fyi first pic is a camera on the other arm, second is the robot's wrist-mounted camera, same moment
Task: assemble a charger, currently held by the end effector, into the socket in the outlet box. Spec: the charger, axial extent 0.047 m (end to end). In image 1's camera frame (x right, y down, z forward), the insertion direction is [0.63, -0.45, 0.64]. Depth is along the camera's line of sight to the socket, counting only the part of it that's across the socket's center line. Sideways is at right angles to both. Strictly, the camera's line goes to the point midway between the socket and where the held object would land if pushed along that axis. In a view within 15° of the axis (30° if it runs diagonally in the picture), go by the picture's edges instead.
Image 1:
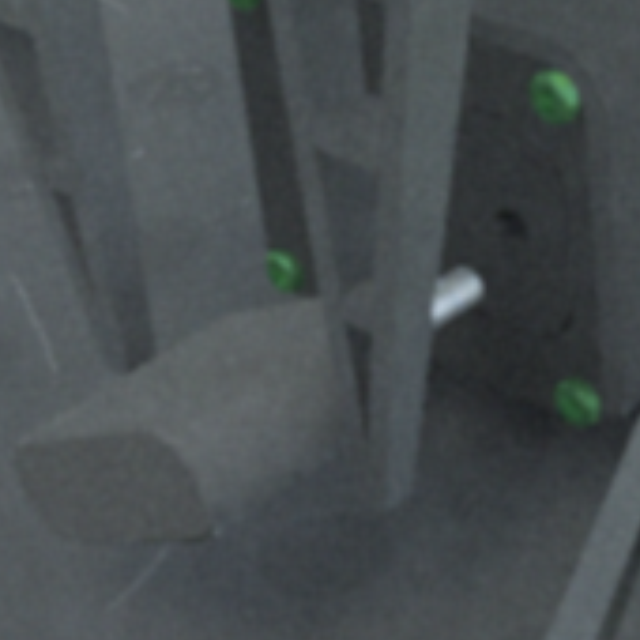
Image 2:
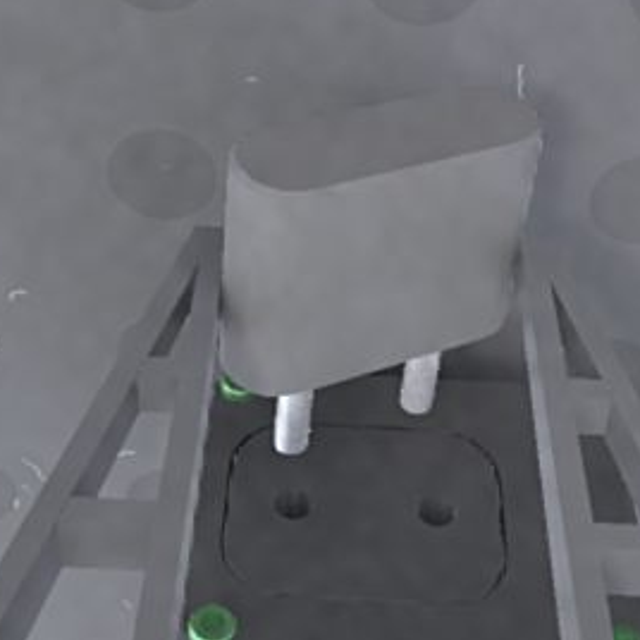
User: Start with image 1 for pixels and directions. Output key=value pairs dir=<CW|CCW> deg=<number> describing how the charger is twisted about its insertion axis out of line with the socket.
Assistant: dir=CCW deg=28.4

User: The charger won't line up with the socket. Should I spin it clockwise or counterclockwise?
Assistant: Spin it 28.4° clockwise.

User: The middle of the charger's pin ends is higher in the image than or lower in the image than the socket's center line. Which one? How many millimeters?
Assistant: lower, 7 mm

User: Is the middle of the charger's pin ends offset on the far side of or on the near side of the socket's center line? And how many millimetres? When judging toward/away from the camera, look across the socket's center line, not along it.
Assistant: far side, 3 mm

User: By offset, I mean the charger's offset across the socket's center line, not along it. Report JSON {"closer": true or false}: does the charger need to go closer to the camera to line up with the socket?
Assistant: {"closer": true}

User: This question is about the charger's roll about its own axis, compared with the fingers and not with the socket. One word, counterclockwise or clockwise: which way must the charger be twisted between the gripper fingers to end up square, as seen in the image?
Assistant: clockwise

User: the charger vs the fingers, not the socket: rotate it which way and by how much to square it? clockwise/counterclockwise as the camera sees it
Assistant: clockwise, 28.4°

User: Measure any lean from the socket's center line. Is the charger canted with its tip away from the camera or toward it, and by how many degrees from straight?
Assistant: Tip toward the camera, 1.7°

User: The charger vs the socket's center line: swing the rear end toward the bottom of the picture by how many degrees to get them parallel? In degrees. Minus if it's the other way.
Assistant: 1.4
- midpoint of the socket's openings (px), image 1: [452, 203]
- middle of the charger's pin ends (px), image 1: [423, 290]
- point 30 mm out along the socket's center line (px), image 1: [268, 321]
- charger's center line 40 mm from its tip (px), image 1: [158, 456]
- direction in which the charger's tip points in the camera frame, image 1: [0.65, -0.44, 0.62]
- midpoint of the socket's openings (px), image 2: [364, 507]
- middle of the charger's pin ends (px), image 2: [354, 424]
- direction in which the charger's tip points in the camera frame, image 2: [-0.09, 0.82, 0.57]
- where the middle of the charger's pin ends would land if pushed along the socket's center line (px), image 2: [351, 465]
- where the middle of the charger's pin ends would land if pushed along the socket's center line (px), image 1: [469, 260]

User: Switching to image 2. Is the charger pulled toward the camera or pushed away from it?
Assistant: pushed

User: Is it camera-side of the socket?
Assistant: No.
